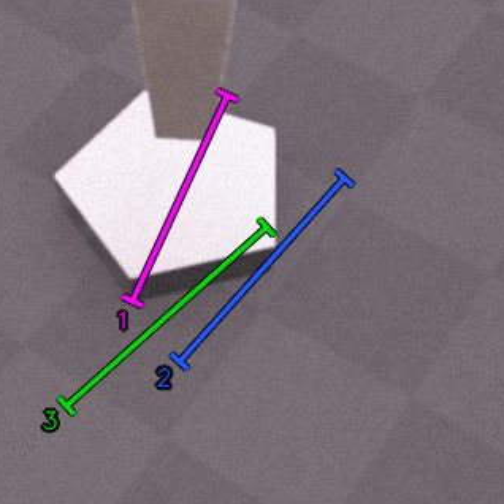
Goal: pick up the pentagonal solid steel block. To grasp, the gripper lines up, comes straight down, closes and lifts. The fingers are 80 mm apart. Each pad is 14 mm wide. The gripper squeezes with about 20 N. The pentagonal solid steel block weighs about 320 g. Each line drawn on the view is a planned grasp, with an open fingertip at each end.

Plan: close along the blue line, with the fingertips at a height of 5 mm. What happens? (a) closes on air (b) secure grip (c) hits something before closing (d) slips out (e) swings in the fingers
d
